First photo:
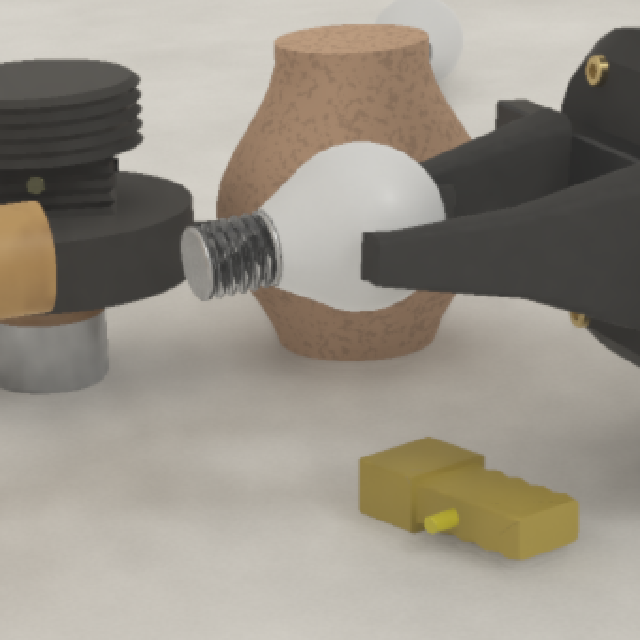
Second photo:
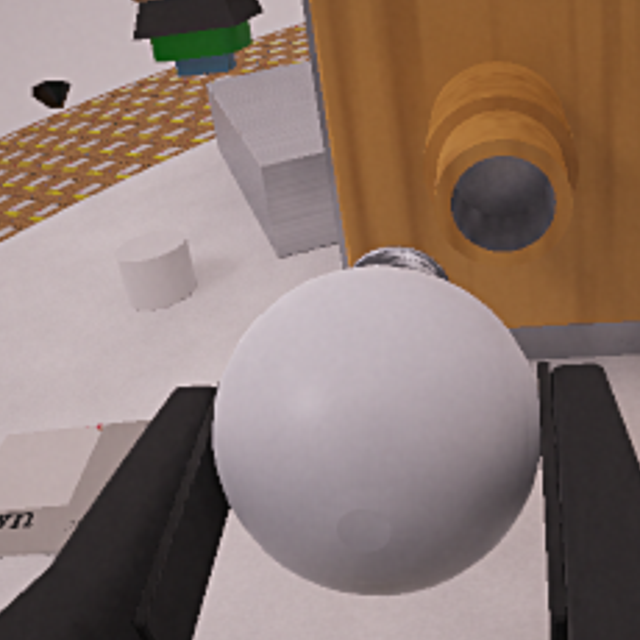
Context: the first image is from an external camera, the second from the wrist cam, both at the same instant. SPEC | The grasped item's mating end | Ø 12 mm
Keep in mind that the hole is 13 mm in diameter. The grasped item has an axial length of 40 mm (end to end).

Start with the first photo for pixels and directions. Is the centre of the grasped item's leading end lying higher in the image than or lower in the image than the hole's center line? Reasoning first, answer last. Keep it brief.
Leading end at (194, 264), hole at (40, 256)
Gap along the axis ≈ 20.7 mm
Pushed straight in, it lands at (62, 282)
Its miss has a component of 28.7 px down in the image
Scale that way ≈ 6.62 px/mm
Offset = 28.7 / 6.62 = 4.3 mm
So: Lower

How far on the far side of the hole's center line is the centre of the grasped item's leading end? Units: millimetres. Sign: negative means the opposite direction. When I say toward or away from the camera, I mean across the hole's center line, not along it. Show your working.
The first photo: leading end at (194, 264), hole at (40, 256)
The second photo: leading end at (397, 296), hole at (503, 204)
Let g be the gap along the axis, d the offset away from the first photo's camera, and s the offset downward in the first photo
s ≈ 4.3 mm
In the first photo it looks 22.8 mm out along the axis: 0.97 g - 0.26 d = 22.8
In the second photo it looks -11.7 mm across the axis (right is positive): 0.96 d - 0.28 s = -11.7
Solving: g = 20.6 mm, d = -10.9 mm
So: -10.9

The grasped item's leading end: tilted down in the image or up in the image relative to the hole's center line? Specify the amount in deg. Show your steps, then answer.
Leading end at (194, 264)
30 mm back along its center line: (376, 223)
If it were straight, that would be at (379, 239)
The difference has a component of 16.2 px up in the image
At about 6.54 px/mm, that's 16.2 / 6.54 = 2.5 mm
Its tail end leans asin(2.5 / 30) = 5° that way, so its leading end points down in the image
So: Down, 5°
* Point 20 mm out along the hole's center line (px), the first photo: (164, 240)
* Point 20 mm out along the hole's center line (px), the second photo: (508, 275)
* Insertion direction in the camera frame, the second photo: [0.01, -0.61, 0.79]
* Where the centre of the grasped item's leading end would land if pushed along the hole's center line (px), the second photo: (410, 220)
